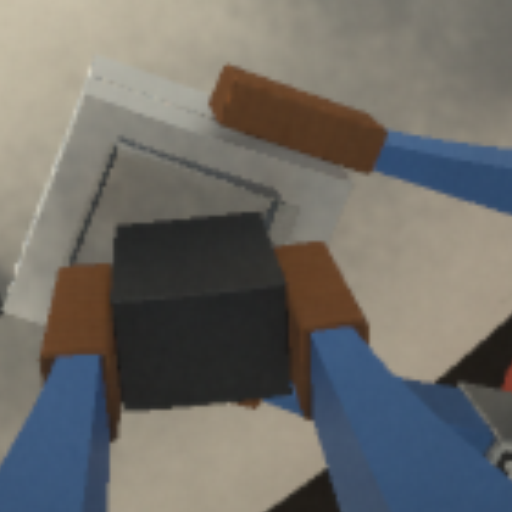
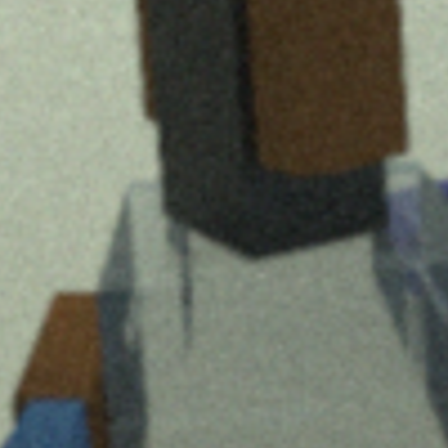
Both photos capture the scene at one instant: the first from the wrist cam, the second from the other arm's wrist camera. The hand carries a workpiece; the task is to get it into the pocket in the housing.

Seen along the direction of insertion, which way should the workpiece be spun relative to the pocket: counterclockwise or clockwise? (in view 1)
It should be spun clockwise.
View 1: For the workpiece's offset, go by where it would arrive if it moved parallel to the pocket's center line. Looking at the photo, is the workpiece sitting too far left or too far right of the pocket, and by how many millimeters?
Too far right, 2.0 mm
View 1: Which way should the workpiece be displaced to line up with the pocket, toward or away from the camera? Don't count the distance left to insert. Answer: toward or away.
toward
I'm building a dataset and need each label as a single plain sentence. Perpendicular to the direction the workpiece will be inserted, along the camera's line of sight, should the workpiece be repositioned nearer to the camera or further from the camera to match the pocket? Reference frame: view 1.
It should be repositioned nearer to the camera.
